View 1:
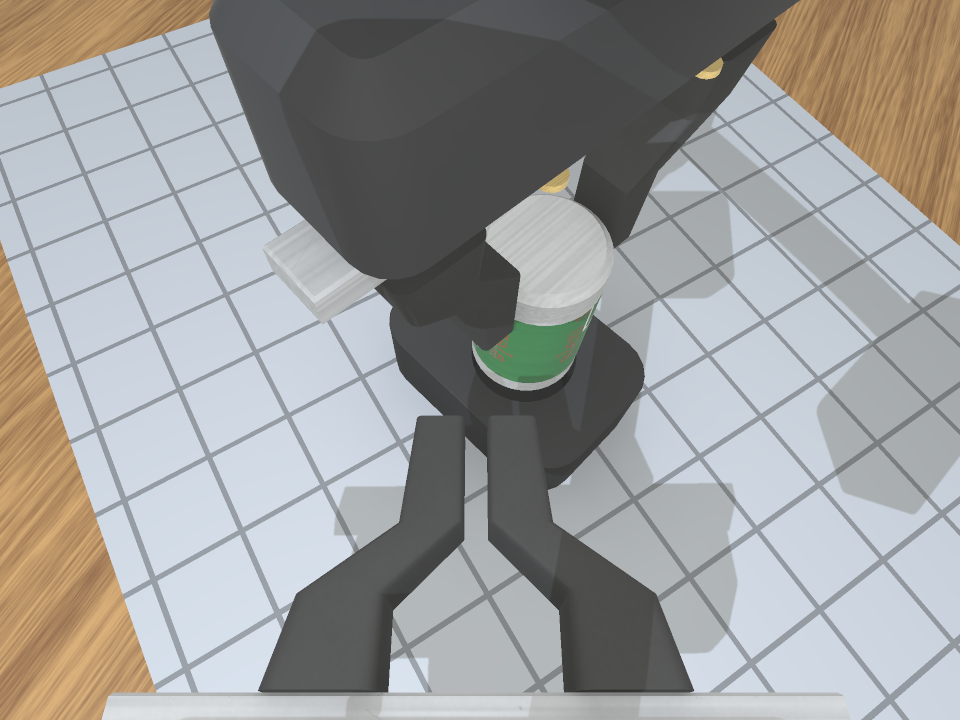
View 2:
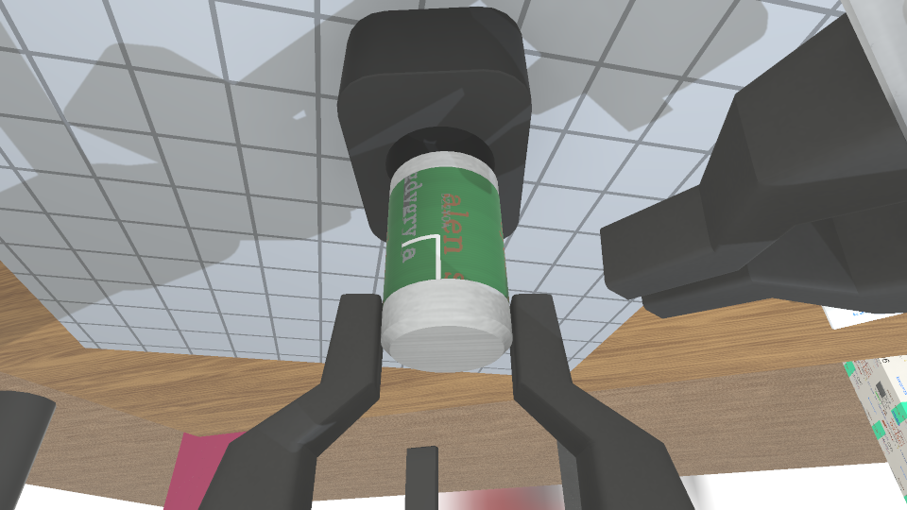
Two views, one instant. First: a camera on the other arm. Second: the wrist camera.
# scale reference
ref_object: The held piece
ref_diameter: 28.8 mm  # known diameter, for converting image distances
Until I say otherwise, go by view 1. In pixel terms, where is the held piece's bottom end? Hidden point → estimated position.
(523, 345)
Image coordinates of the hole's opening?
(524, 353)
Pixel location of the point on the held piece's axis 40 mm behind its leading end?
(541, 264)
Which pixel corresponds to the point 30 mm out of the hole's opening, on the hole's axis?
(536, 298)
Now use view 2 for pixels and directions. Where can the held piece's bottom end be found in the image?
(444, 184)
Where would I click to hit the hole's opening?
(440, 167)
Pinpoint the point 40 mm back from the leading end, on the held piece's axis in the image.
(446, 317)
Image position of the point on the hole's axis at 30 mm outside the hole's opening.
(440, 258)
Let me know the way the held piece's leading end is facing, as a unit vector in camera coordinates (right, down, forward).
[-0.02, -0.82, 0.57]
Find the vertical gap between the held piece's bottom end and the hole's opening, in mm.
6 mm
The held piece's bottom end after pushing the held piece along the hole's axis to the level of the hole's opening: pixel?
(444, 167)
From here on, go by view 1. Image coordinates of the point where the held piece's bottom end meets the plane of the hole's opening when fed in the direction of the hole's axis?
(521, 354)
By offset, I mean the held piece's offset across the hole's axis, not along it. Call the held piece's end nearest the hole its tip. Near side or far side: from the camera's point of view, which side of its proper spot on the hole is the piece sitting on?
Near side
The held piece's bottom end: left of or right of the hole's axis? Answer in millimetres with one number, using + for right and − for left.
-1
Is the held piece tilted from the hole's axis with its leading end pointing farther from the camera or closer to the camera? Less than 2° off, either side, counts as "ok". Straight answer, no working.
ok
